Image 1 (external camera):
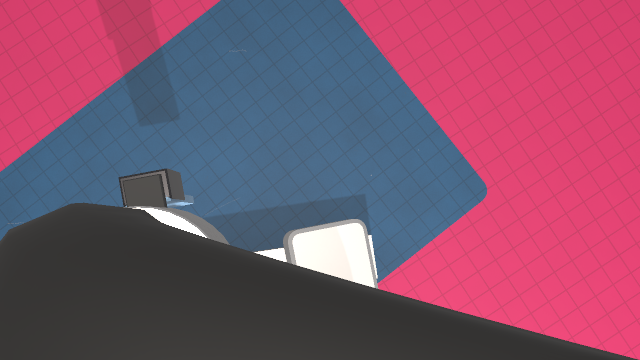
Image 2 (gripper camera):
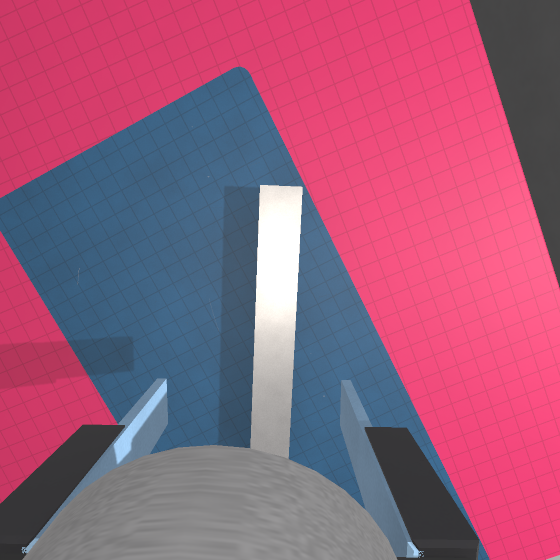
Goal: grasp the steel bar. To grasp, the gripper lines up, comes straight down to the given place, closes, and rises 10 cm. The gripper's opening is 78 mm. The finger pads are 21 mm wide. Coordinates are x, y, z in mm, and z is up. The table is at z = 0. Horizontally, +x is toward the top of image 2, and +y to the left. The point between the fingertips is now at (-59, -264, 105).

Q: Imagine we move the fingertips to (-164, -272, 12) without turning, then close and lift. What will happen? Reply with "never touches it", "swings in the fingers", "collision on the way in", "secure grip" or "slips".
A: swings in the fingers

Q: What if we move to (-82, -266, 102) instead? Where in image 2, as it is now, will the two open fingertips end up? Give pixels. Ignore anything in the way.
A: (176, 443) and (341, 444)

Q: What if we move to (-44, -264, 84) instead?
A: (179, 352) and (334, 353)
